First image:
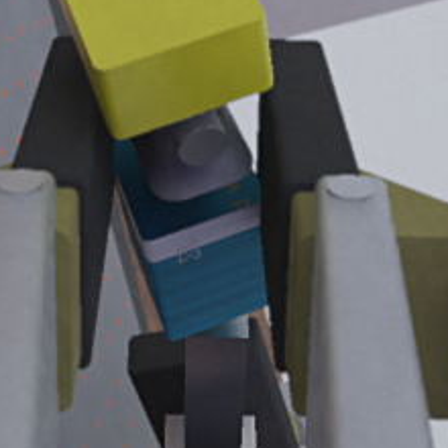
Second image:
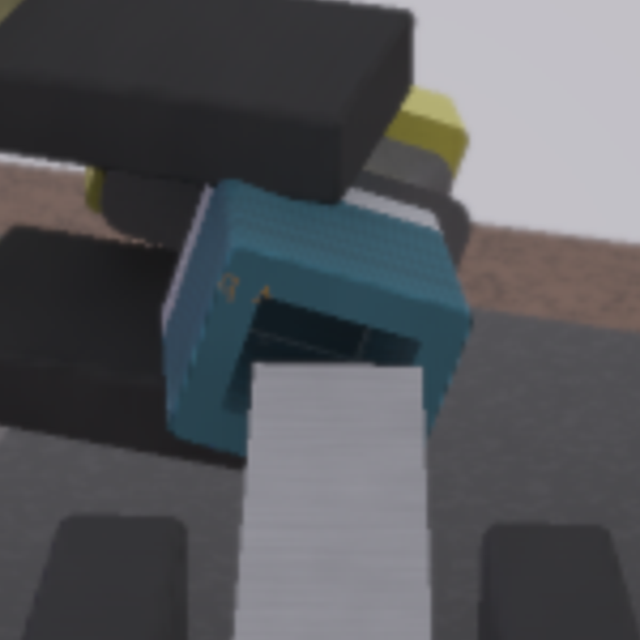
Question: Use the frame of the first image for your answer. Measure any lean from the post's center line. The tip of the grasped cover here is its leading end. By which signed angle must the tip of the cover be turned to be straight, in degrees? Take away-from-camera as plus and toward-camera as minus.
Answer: -6°
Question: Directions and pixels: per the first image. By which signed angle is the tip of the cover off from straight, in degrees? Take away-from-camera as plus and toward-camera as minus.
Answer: +6°
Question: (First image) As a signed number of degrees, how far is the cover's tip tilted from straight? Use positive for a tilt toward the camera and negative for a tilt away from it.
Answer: -6°
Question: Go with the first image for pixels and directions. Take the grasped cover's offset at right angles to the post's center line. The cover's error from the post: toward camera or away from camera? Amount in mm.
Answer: Toward camera, 1.4 mm.
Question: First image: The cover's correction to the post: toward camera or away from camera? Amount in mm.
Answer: Away from camera, 1.4 mm.
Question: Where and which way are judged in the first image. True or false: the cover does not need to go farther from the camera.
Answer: False
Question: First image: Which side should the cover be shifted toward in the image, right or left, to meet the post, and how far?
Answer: Right, 2.2 mm
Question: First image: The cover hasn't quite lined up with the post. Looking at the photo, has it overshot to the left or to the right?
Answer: It has overshot to the left.
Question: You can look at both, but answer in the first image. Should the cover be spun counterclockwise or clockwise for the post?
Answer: Clockwise
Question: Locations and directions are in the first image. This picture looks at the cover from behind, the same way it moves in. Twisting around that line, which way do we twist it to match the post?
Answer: Clockwise.
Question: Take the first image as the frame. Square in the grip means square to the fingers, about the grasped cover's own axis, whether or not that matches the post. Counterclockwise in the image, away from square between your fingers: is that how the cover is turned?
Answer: Yes
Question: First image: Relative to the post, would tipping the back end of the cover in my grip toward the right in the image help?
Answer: Yes
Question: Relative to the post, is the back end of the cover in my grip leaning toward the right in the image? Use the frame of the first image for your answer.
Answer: No
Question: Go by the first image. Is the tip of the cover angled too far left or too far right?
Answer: Too far right
